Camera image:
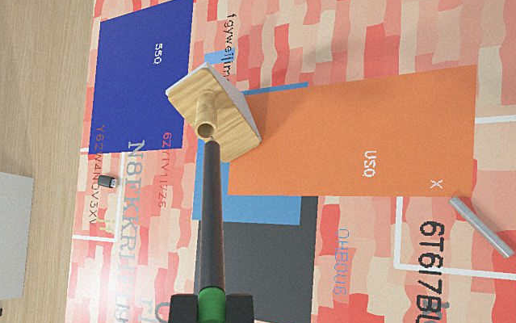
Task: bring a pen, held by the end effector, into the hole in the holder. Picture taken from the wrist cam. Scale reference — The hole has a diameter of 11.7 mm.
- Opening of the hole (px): x=205, y=130
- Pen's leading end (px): x=211, y=136
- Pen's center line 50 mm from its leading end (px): x=211, y=181
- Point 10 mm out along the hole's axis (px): x=205, y=139
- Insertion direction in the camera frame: [0.00, -0.72, 0.69]
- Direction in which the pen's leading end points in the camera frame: [-0.02, -0.65, 0.76]
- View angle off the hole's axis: 33 deg
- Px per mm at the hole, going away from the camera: 1.3
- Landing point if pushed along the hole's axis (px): x=212, y=124
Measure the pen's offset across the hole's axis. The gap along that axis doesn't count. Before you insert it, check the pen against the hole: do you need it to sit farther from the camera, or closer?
Farther
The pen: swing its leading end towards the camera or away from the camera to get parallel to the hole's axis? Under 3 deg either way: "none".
Towards
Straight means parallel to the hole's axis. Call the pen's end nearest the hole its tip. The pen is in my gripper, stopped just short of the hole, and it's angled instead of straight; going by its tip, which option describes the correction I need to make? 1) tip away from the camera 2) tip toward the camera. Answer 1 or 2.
2
